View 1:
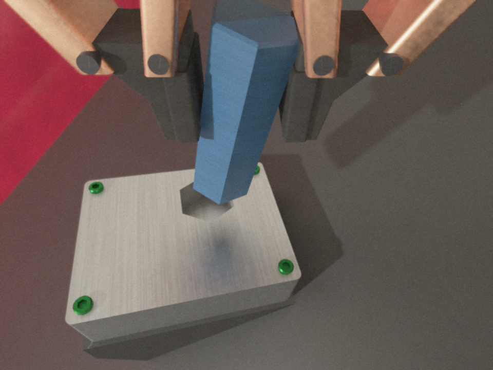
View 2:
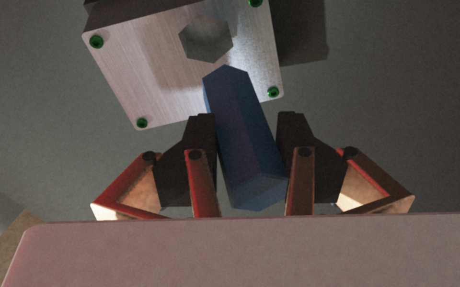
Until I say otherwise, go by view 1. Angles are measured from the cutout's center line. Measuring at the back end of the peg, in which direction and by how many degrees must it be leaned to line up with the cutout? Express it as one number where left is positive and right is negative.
+7°

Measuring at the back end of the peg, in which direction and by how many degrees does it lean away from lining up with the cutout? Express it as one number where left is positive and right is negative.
-7°

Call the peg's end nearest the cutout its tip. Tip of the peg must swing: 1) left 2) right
2

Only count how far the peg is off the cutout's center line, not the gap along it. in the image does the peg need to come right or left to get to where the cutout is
left

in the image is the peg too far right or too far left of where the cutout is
too far right

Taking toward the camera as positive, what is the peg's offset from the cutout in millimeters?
9.3 mm

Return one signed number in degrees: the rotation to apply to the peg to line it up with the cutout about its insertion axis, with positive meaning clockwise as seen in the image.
-12

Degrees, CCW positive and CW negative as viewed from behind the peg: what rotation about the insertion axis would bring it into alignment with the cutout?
12°

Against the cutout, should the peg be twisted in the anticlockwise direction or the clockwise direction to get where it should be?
anticlockwise

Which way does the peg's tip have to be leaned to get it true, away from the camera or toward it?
Toward

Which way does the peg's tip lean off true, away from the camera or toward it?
Away
